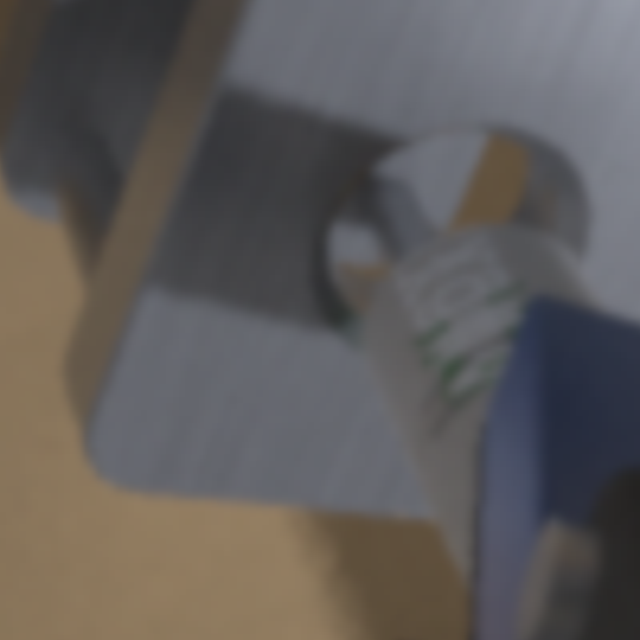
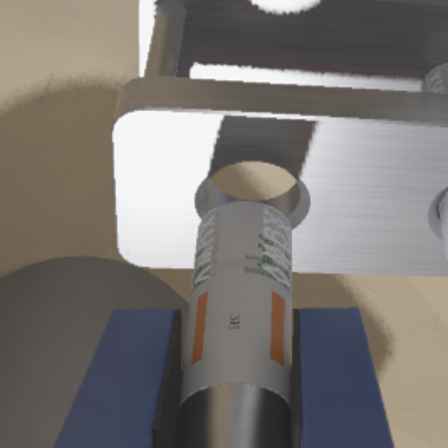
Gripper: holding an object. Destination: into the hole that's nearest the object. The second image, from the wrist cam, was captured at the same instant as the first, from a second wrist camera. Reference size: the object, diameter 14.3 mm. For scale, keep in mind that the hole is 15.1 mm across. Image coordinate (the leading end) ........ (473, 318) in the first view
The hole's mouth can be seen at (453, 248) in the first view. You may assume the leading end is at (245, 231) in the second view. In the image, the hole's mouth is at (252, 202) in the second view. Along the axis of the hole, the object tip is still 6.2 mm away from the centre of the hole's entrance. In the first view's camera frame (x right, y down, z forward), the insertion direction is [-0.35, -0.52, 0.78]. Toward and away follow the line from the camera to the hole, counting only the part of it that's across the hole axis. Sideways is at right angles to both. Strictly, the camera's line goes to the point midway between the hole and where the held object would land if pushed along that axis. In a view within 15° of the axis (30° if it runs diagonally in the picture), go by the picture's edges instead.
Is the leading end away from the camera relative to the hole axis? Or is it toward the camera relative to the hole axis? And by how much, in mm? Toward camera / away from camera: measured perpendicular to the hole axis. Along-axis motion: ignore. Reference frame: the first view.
0 mm

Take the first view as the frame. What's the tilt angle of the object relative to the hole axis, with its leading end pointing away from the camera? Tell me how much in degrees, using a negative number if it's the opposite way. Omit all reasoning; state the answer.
0
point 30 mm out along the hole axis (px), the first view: (625, 566)
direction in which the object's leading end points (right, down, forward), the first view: [-0.35, -0.52, 0.78]
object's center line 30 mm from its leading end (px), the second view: (234, 413)
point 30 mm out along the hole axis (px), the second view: (244, 371)
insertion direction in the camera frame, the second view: [-0.07, -0.62, 0.78]
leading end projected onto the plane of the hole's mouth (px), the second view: (246, 200)
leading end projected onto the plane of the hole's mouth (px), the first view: (442, 259)

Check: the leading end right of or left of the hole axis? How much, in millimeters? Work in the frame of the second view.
left, 1 mm

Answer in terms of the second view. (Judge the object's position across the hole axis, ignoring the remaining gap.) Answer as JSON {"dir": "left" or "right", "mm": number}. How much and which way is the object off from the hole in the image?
{"dir": "left", "mm": 1}
